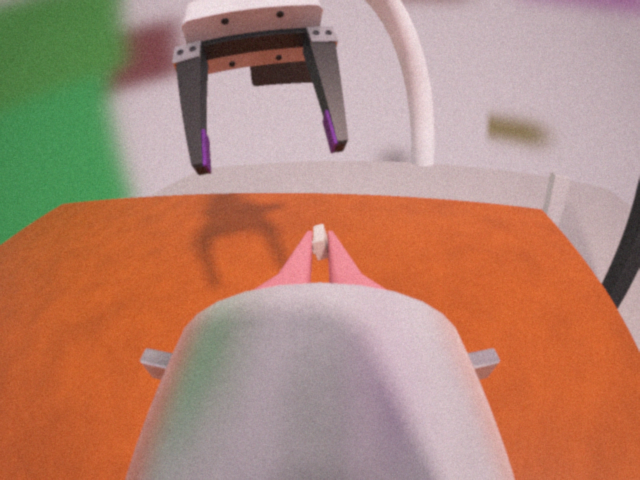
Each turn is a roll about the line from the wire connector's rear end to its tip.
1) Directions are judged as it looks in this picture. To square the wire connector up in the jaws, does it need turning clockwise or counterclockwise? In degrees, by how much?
Clockwise, 17°

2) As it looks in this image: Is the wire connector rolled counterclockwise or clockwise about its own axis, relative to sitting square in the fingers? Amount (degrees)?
Counterclockwise, 17°
